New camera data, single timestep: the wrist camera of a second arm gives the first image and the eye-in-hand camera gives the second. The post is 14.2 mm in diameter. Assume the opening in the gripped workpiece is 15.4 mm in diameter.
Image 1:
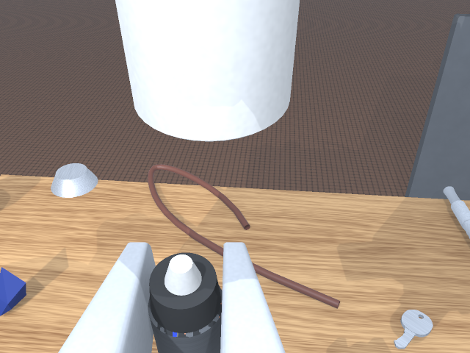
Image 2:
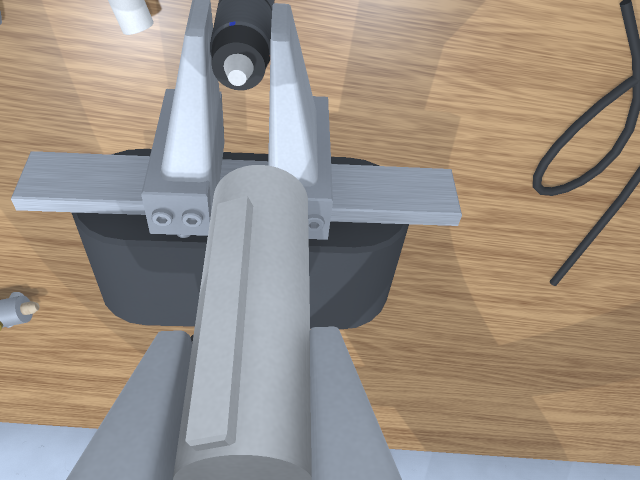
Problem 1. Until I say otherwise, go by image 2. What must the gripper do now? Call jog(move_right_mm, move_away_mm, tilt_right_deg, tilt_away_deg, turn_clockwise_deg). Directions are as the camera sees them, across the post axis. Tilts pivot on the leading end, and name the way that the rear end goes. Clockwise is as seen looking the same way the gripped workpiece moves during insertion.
jog(-7.5, -3.2, 0, 0, 0)
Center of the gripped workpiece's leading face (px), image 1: [212, 96]
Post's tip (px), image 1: [180, 263]
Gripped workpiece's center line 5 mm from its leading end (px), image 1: [210, 57]
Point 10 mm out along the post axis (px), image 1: [176, 227]
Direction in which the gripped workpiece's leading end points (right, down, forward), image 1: [0.00, 0.74, 0.67]
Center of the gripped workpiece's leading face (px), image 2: [261, 200]
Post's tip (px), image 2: [237, 78]
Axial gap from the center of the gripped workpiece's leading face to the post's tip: 38 mm
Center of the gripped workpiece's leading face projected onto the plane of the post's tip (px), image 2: [267, 93]
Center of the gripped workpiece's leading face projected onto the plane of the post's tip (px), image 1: [219, 281]
